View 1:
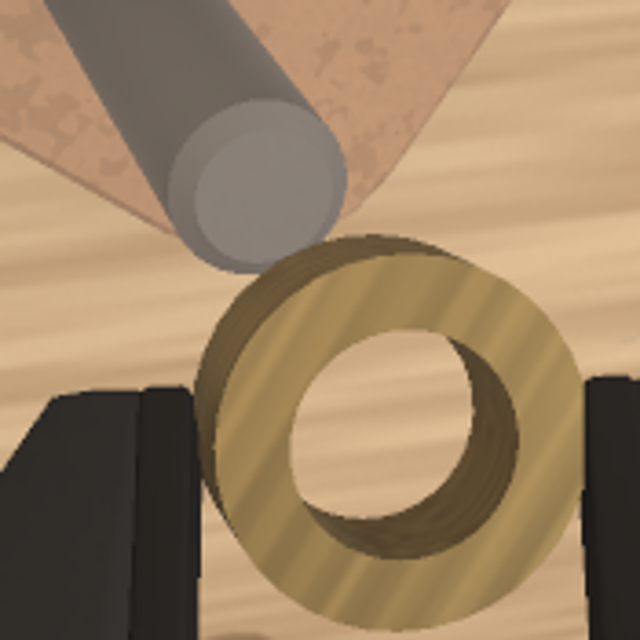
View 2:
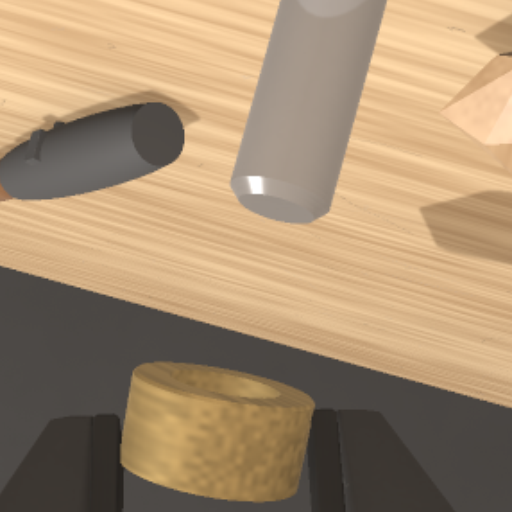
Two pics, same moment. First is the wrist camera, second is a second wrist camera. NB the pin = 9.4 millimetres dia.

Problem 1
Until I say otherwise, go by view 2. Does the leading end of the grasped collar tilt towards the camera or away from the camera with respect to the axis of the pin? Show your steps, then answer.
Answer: If it were straight, the grasped collar would be seen about 83° from end-on
It's seen about 100° from end-on
Its rear end leans 100 - 83 = 17° away from the camera, so its leading end points towards the camera
Answer: towards
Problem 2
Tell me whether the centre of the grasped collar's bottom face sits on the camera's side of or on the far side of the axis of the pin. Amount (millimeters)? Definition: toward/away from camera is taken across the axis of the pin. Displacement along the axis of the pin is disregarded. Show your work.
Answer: View 2: leading end at (224, 383), pin at (276, 209)
View 1: leading end at (367, 412), pin at (264, 197)
Let g be the gap along the axis, d the offset away from view 2's camera, and s the offset to the right in view 2
s ≈ -0.3 mm
In view 2 it looks 15.2 mm out along the axis: 0.96 g + 0.28 d = 15.2
In view 1 it looks 10.5 mm out along the axis: 0.45 g - 0.77 d - 0.45 s = 10.5
Solving: g = 16.9 mm, d = -3.6 mm
Answer: camera's side, 3.6 mm
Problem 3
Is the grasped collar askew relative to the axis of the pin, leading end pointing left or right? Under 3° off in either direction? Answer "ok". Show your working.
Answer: Leading end at (224, 383)
10 mm back along its center line: (204, 492)
If it were straight, that would be at (194, 494)
The difference has a component of 9.3 px right
At about 11.35 px/mm, that's 9.3 / 11.35 = 0.8 mm
Its rear end leans asin(0.8 / 10) = 5° that way, so its leading end points left
Answer: left
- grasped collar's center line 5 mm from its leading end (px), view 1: (390, 433)
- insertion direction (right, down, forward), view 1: [-0.29, -0.50, 0.81]
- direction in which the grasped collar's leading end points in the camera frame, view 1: [-0.19, -0.24, 0.95]
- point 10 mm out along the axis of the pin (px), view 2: (246, 315)
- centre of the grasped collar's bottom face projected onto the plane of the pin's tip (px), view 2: (276, 196)
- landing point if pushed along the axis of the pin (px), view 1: (271, 263)
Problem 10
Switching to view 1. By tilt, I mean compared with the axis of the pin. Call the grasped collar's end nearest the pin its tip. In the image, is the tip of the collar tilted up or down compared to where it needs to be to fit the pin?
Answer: down
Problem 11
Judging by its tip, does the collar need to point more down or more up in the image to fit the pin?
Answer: up
